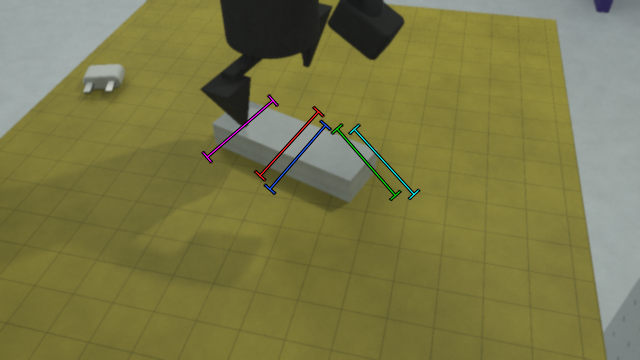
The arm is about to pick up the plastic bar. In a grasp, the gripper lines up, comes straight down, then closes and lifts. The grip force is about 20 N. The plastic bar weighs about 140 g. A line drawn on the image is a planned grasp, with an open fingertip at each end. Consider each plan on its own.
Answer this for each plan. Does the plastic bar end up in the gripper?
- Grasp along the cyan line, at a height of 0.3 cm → No
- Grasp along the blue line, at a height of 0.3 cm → Yes
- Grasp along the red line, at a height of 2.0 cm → Yes
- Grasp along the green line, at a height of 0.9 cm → No
